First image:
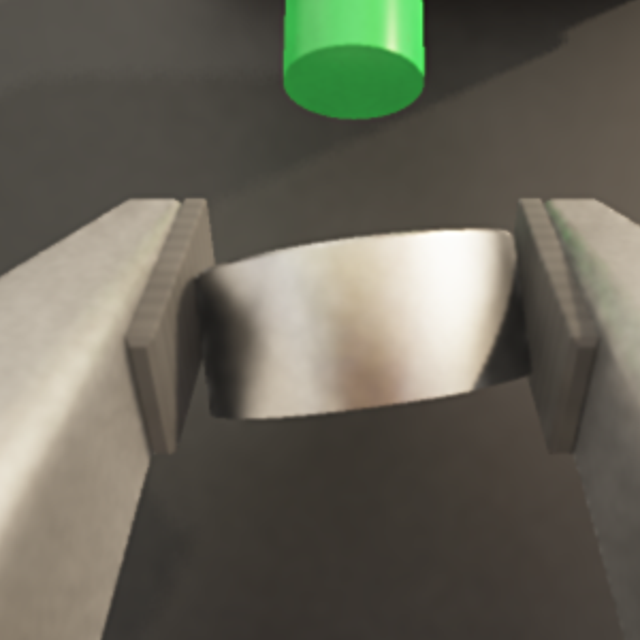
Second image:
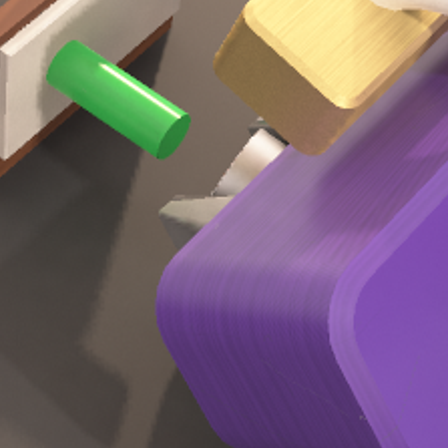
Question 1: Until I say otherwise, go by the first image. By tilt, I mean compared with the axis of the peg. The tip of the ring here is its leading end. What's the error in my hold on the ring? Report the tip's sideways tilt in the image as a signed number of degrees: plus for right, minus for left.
-8°

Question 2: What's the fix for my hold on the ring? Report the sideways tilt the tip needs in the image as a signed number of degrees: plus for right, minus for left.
8°

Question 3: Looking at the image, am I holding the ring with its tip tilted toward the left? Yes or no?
Yes

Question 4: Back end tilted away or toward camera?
away

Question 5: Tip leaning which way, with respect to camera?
Toward the camera.

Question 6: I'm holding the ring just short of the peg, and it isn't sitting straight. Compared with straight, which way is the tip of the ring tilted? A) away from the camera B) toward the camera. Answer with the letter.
B

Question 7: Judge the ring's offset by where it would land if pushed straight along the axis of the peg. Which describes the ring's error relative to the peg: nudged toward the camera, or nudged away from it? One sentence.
It's nudged away from the camera.

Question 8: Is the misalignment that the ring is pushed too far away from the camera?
Yes

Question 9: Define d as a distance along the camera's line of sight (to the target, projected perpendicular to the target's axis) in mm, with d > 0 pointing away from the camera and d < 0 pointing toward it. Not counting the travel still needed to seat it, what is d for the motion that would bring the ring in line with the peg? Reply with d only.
-0.7
